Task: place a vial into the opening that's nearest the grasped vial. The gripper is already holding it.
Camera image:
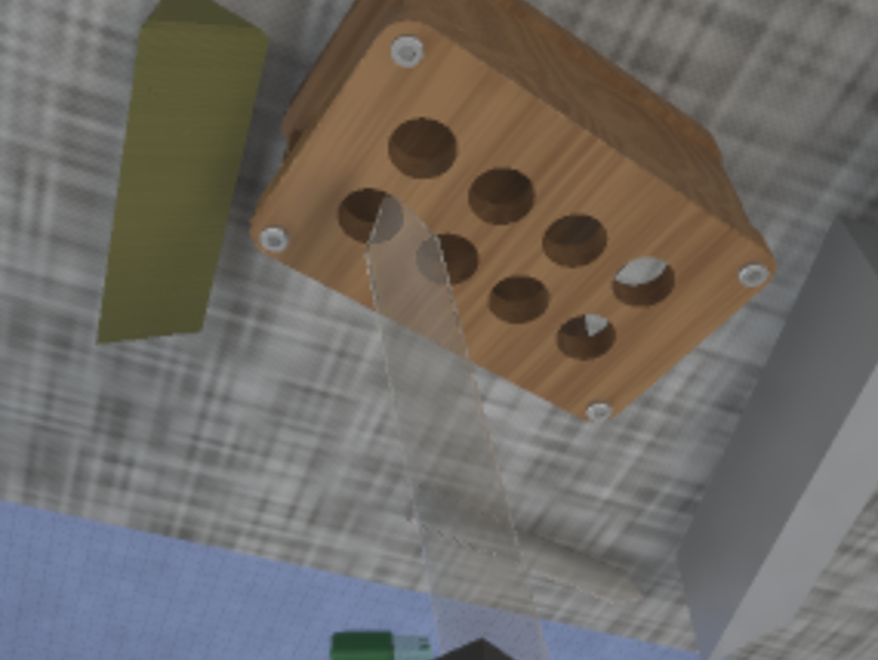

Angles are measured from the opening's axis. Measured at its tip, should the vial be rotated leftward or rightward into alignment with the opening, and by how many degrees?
Rightward, 13°
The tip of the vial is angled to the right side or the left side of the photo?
It is angled to the left side.
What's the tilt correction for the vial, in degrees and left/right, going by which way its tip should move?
13° right
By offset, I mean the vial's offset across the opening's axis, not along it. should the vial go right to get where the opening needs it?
yes
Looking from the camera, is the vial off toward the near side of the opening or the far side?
Near side
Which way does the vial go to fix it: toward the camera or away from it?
Away from the camera, 1.2 mm.
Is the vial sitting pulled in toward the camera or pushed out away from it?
Pulled in toward the camera, 1.2 mm.
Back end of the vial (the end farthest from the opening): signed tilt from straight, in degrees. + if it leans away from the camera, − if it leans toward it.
13°
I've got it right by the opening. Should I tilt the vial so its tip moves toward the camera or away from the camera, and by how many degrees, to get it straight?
Tip away from the camera, 13°
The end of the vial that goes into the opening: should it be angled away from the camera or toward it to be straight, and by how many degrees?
Away from the camera, 13°
